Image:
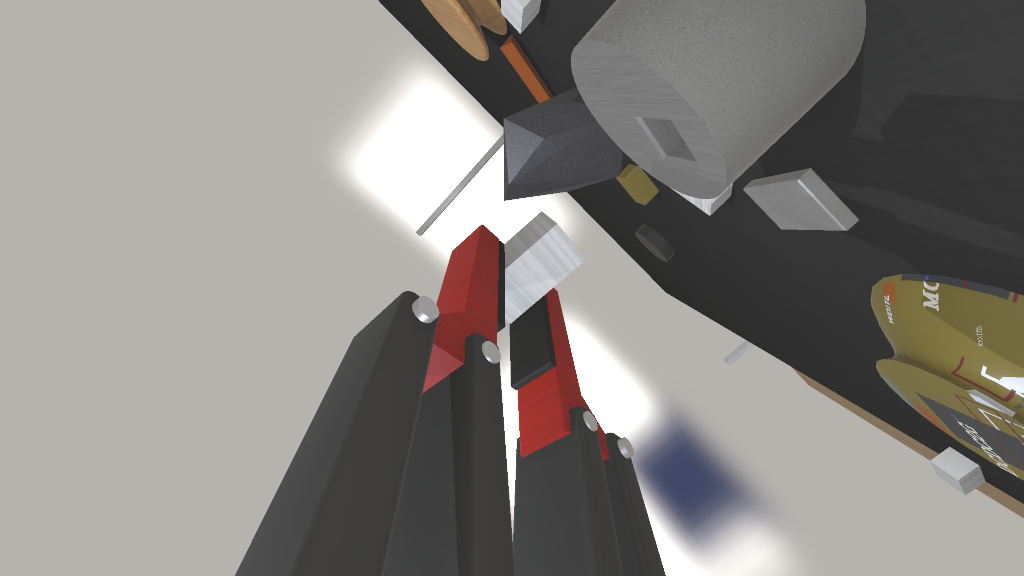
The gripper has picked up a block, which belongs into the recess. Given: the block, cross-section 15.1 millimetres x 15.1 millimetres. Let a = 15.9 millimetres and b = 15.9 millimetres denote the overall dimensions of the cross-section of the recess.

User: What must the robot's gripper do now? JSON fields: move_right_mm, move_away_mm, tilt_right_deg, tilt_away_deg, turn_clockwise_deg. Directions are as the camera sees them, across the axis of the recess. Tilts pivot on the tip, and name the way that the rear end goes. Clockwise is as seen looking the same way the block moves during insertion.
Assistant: {"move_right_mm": 2.7, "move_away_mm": 1.4, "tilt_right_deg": 5, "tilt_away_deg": 3, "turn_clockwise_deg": 2}

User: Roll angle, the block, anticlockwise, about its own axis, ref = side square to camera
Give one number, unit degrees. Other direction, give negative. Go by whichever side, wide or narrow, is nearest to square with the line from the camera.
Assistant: -26
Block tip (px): [563, 234]
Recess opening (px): [666, 142]
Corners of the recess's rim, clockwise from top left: [638, 119], [670, 123], [697, 165], [663, 157]
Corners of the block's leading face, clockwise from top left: [541, 210], [557, 223], [586, 259], [568, 243]
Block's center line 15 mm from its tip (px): [526, 266]
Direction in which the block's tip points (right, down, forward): [0.75, -0.65, -0.12]
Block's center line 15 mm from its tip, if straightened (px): [529, 269]
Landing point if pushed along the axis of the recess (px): [661, 134]
